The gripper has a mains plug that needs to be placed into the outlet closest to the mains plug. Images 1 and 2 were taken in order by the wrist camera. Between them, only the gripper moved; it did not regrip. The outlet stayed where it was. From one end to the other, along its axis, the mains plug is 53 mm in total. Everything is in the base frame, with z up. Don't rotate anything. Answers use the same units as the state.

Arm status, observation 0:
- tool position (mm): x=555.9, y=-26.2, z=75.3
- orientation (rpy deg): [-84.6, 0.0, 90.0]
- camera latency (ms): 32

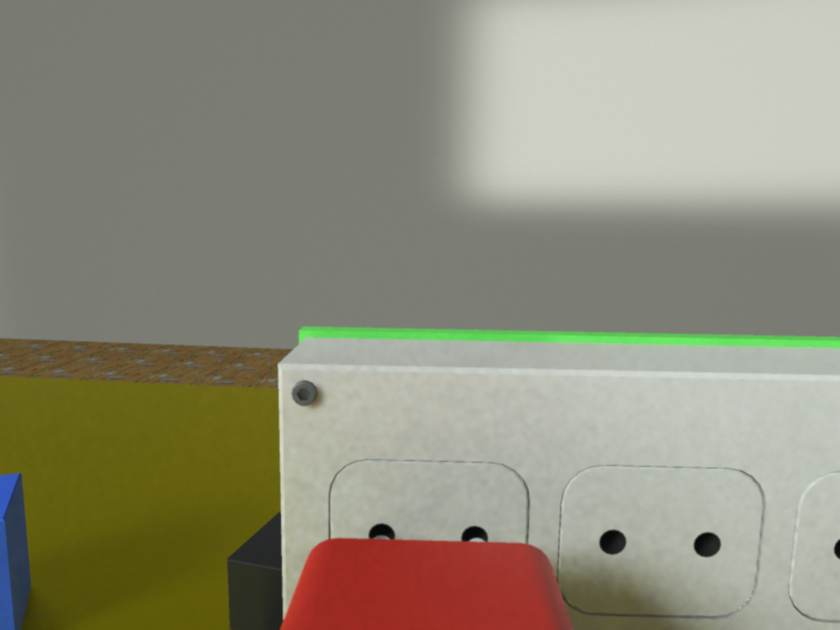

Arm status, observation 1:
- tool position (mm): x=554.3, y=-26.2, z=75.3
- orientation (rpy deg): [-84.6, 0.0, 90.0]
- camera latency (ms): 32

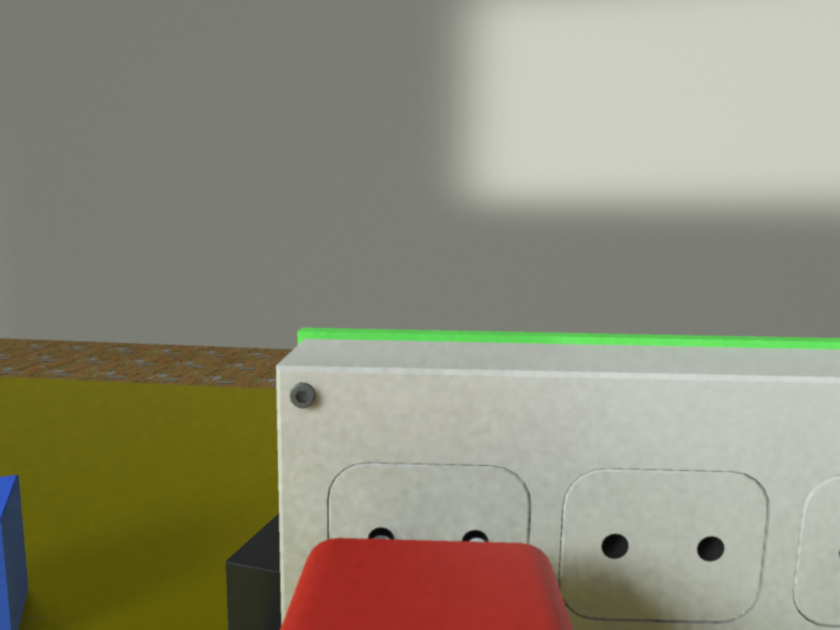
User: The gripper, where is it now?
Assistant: x=554.3, y=-26.2, z=75.3
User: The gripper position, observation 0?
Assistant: x=555.9, y=-26.2, z=75.3
